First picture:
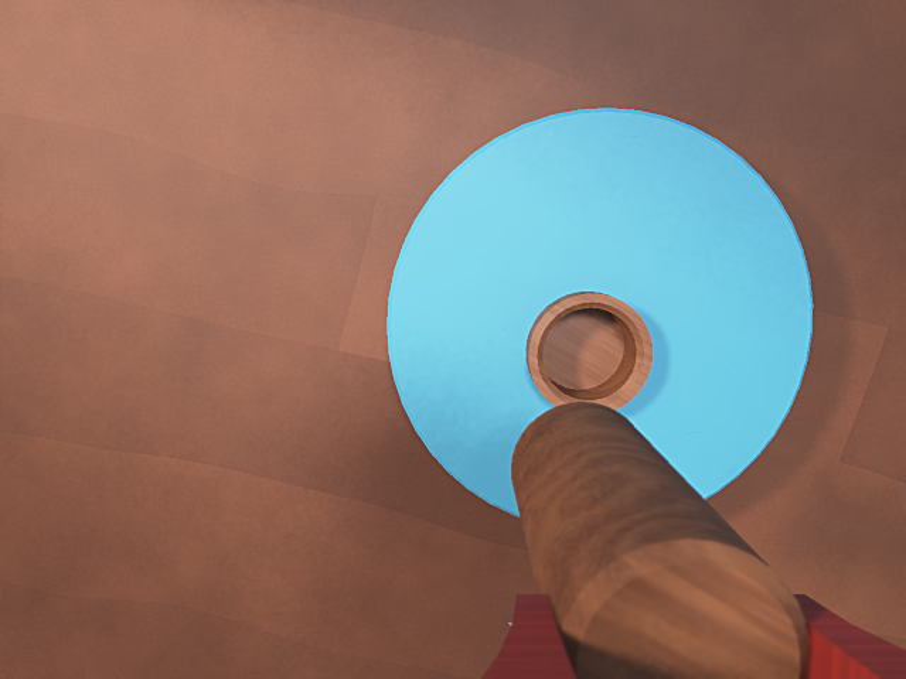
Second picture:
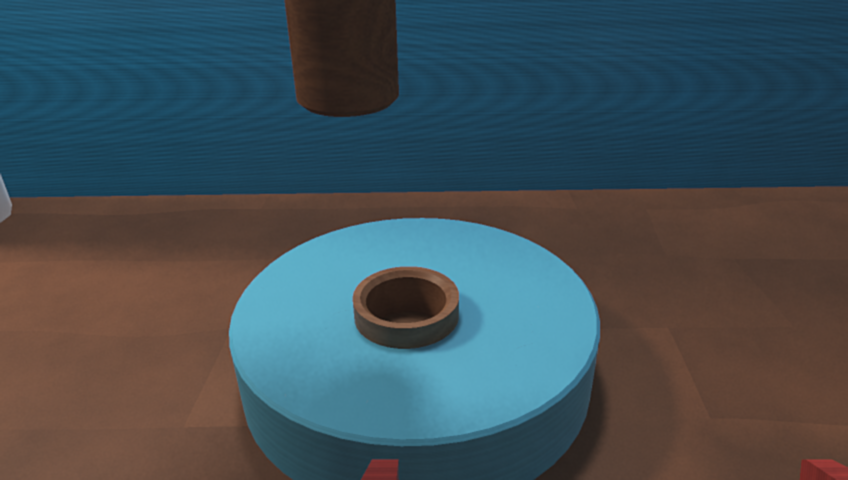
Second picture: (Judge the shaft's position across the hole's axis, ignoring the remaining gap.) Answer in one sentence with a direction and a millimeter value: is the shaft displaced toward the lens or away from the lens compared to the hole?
It is displaced 14.0 mm toward the lens.
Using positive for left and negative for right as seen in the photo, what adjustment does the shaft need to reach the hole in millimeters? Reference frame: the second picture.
-15.2 mm
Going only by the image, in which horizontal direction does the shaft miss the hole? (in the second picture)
Leftward
